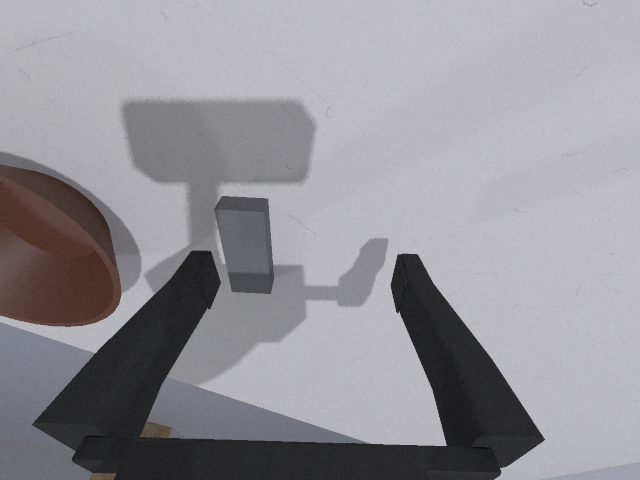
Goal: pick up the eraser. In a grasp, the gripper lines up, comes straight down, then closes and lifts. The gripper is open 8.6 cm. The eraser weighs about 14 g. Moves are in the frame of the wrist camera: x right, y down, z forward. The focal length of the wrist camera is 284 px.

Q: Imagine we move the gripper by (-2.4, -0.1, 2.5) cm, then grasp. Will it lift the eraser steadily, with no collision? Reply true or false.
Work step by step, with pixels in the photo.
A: Open fingertips: (190, 260) and (340, 263)
Their height above the table: 0.6 cm
Way in: clear.
The fingers overlap it by 0.7 cm from their tips.
Width at the pads: 2.4 cm
Once gripped, the pads press on it head-on.
Weight: about 14 g
Center of mass: (248, 249), 1.0 cm horizontally from the middle of where it's gripped
The pads can hold that.
Answer: true

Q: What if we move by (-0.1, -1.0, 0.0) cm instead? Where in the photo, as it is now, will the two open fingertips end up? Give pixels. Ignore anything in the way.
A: (214, 246) and (391, 248)

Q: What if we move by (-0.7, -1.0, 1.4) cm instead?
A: (214, 245) and (374, 248)
